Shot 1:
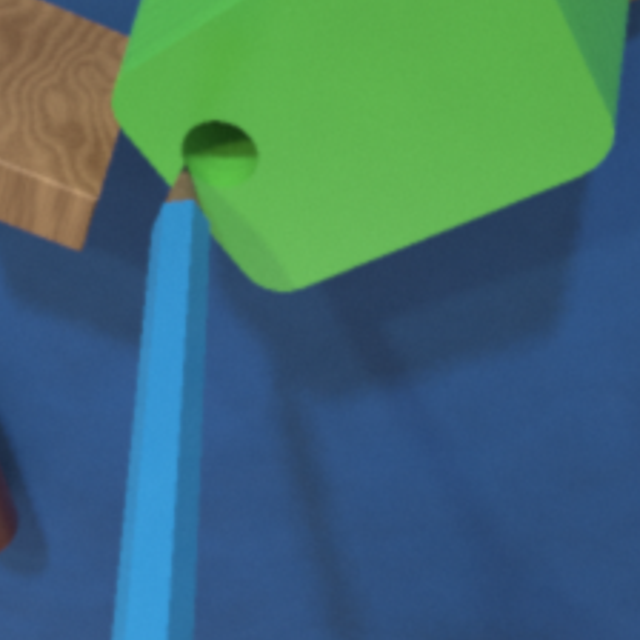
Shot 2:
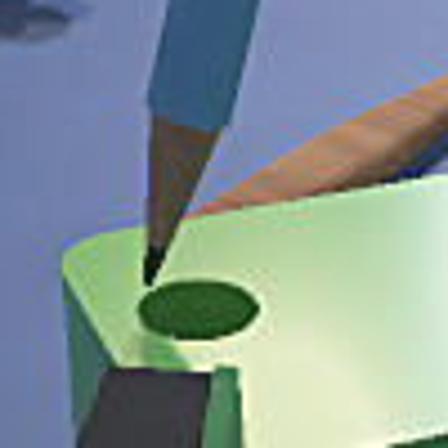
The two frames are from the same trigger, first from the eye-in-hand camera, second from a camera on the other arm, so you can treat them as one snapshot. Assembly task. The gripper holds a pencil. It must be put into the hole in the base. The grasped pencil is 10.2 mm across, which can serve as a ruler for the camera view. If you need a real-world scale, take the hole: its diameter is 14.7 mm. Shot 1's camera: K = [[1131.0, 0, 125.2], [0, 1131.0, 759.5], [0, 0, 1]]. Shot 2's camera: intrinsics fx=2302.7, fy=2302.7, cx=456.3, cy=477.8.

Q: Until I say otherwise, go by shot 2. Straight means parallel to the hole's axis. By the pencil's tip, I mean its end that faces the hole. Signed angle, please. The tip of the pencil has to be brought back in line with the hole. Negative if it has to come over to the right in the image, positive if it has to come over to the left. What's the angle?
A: -15°
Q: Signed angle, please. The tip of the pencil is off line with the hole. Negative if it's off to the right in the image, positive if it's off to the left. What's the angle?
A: 15°
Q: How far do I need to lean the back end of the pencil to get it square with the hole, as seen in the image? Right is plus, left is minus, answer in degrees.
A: -15°
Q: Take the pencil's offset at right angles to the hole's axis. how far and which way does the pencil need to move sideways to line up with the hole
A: 5.9 mm right
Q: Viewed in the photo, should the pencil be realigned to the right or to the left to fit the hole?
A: Right
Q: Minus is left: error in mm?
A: -5.9 mm
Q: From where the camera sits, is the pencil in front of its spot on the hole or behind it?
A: behind
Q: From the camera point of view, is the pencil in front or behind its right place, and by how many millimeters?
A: Behind, 1.2 mm
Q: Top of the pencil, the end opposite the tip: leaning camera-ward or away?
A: Away
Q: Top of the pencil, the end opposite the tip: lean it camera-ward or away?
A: Camera-ward
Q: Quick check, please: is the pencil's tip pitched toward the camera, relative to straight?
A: Yes
